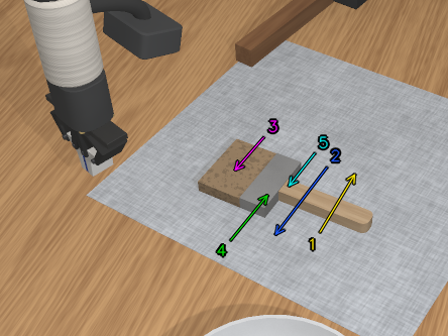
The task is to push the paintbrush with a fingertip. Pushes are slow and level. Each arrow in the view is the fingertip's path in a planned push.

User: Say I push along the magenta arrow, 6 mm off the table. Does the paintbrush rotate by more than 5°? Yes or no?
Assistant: Yes
